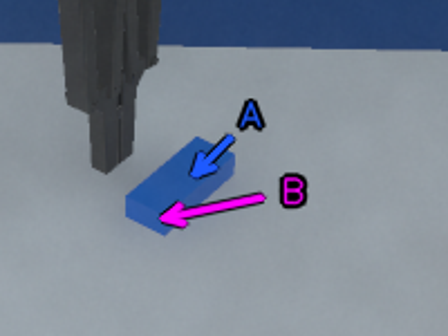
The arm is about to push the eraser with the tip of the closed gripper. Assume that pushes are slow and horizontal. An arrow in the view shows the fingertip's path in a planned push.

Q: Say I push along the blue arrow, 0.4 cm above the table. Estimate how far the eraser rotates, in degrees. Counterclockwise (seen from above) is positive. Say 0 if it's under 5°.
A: 0
